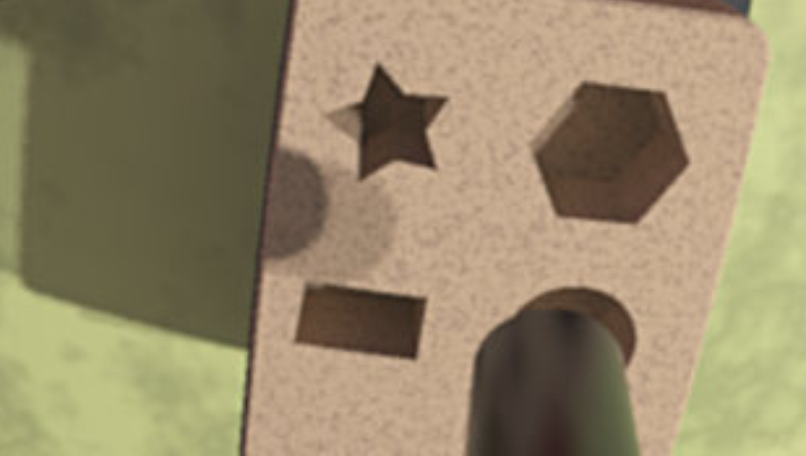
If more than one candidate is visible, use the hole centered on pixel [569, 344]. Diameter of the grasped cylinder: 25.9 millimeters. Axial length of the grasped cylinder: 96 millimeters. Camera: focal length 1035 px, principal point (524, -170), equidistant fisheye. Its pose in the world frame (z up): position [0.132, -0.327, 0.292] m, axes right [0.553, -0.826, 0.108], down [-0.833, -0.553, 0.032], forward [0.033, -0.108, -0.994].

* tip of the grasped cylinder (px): (548, 373)
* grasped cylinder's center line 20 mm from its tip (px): (551, 436)
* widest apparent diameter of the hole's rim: 137 px
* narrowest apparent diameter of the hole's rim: 112 px
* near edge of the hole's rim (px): (554, 288)
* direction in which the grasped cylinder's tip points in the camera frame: [0.00, 0.00, 1.00]
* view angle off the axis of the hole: 32°
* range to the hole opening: 23.0 cm
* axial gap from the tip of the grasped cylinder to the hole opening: 43.0 mm
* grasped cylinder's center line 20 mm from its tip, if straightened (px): (565, 439)
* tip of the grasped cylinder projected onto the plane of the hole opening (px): (521, 267)

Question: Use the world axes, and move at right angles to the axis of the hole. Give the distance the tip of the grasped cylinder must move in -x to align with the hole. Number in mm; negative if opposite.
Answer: 10.7

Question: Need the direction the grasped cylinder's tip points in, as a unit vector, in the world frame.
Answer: [0.03, -0.11, -0.99]

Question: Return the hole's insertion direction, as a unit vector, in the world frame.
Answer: [0.00, 0.00, -1.00]

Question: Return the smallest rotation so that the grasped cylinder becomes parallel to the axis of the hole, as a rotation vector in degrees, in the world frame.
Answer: [6, 2, 0]

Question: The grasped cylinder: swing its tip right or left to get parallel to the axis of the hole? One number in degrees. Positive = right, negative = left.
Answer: -6

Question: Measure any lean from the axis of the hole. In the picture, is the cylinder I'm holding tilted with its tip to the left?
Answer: No

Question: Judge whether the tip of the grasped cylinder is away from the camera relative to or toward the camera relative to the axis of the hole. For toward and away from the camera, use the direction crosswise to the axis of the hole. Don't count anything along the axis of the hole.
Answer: toward

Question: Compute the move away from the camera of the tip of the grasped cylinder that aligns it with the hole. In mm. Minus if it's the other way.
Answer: 21.7

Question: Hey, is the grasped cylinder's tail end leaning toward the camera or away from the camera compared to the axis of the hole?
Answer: toward

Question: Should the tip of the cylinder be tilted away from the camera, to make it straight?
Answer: No

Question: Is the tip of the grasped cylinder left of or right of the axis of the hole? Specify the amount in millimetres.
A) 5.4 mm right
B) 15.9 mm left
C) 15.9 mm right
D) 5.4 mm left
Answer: D
